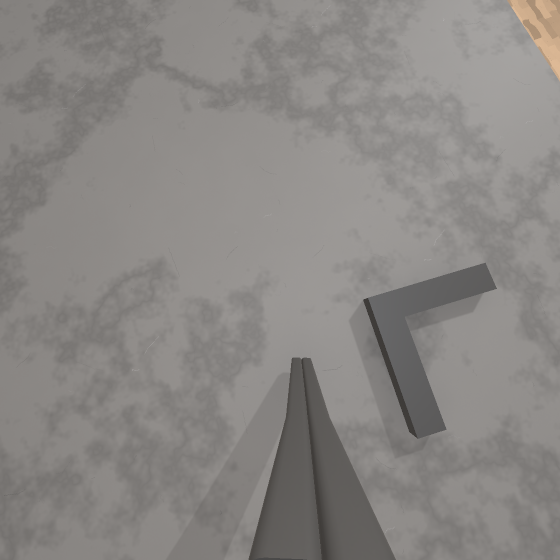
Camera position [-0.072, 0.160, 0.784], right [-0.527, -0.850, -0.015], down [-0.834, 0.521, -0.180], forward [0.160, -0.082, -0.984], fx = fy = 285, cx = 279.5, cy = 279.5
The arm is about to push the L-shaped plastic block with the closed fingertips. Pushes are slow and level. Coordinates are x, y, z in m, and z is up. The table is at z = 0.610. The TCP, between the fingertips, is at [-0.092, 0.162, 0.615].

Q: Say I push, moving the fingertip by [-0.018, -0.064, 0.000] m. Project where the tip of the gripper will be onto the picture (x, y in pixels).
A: [411, 331]

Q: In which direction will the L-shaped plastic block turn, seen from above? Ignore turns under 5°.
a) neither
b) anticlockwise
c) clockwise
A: a

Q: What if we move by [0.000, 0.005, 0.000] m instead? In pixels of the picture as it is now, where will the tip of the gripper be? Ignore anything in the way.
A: [293, 369]

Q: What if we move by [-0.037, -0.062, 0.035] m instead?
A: [467, 370]
